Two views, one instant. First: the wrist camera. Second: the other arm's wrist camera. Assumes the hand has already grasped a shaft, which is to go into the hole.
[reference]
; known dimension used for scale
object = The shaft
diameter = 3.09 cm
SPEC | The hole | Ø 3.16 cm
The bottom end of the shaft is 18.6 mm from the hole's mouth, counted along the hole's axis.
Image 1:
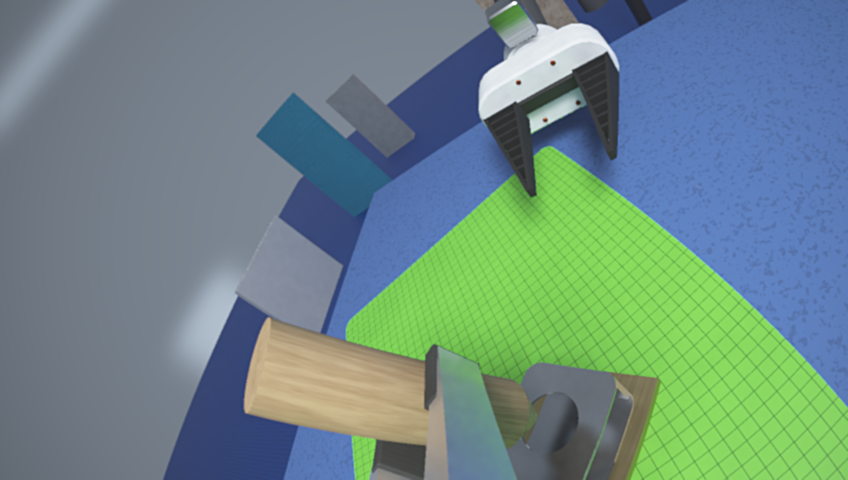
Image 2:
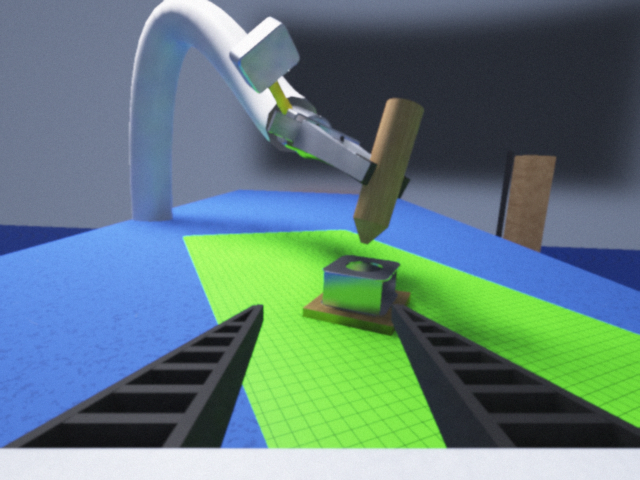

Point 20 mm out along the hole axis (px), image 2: (365, 243)
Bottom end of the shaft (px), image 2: (364, 243)
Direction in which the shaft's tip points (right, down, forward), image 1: [0.84, 0.34, 0.42]
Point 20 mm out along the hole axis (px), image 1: (528, 411)
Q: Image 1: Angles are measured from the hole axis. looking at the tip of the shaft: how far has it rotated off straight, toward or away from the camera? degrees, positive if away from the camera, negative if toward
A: -7°
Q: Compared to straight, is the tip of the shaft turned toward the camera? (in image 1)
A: Yes
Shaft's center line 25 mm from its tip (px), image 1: (490, 413)
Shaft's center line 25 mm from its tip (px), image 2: (372, 215)
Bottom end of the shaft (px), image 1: (532, 417)
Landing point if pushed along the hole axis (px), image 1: (550, 427)
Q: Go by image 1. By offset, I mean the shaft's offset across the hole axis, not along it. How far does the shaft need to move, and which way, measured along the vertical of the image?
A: 1.8 mm toward the top
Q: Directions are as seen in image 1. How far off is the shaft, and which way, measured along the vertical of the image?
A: 1.8 mm toward the bottom
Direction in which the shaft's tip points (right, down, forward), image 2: [-0.28, 0.96, 0.04]
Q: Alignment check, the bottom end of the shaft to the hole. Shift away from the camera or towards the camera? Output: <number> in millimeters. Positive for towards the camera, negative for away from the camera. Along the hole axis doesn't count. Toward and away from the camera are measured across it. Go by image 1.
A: -2.6
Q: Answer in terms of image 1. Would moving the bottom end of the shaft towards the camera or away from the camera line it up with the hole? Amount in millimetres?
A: 2.6 mm away
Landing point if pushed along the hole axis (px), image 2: (362, 265)
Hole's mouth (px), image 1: (548, 422)
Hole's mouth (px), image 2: (364, 266)
